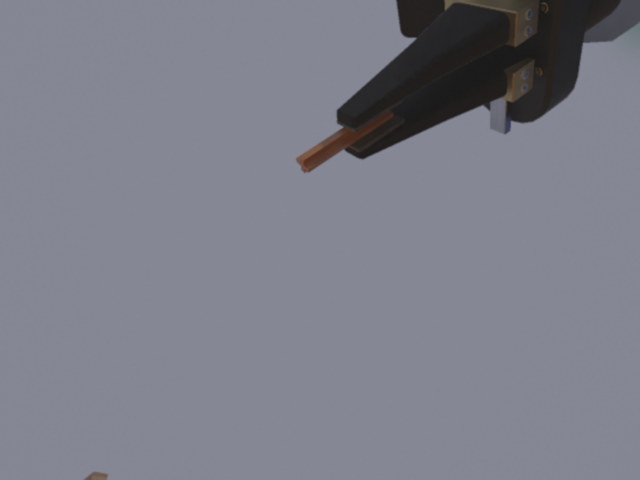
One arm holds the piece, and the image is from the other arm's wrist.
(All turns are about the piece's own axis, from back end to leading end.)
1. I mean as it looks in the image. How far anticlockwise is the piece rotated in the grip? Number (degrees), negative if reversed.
-17

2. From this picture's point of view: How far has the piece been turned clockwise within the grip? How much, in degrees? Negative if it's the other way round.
+17
